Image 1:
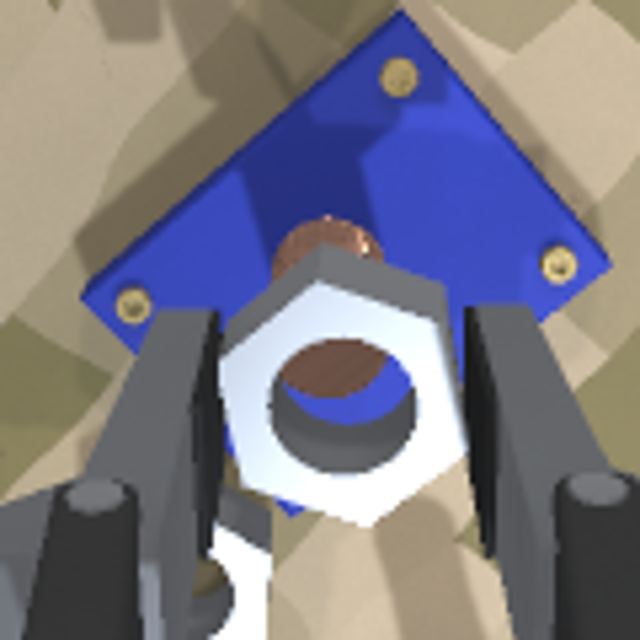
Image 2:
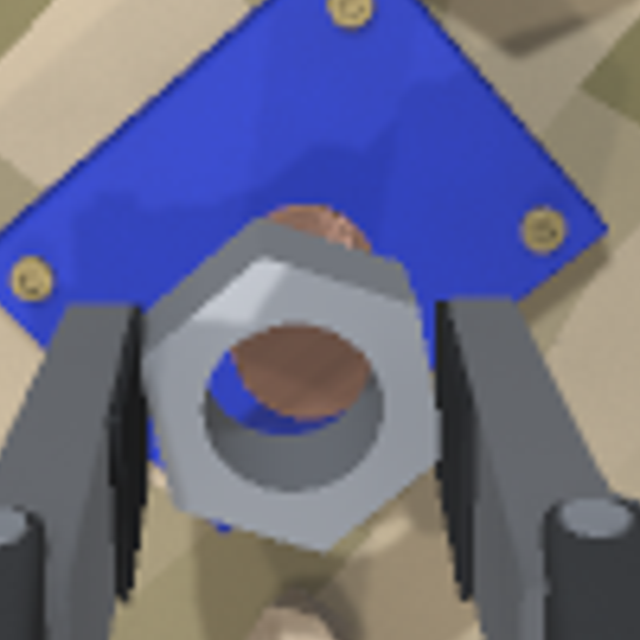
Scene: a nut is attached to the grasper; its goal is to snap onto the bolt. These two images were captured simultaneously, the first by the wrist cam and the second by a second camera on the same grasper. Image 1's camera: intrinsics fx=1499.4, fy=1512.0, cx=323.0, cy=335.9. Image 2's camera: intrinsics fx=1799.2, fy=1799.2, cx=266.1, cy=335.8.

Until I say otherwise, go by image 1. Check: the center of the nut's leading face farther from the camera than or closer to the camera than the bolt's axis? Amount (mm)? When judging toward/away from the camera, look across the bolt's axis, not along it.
farther, 0.8 mm
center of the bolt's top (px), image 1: [328, 340]
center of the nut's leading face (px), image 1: [347, 359]
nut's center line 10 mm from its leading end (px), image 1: [344, 394]
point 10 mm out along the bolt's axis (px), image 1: [327, 372]
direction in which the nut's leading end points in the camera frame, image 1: [0.05, -0.37, 0.93]
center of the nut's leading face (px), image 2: [286, 358]
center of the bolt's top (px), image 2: [308, 350]
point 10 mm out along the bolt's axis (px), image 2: [310, 387]
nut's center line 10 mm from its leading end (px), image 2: [291, 395]
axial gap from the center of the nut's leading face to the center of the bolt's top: 4.2 mm
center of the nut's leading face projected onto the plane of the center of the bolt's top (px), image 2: [286, 342]
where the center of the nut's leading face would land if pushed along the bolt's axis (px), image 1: [346, 347]
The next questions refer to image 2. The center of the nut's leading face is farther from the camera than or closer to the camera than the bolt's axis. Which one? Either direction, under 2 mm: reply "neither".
neither
